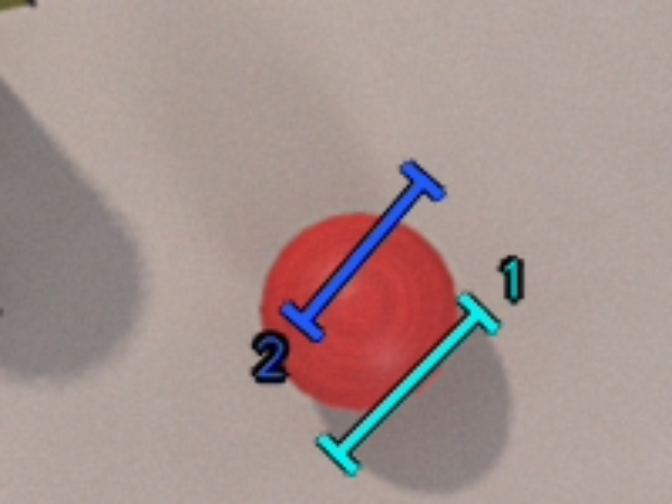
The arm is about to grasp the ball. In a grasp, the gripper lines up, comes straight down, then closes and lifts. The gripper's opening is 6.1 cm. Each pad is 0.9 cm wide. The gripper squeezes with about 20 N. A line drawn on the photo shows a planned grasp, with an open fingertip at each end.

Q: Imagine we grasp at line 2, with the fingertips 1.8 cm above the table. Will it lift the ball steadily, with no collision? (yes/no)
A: no
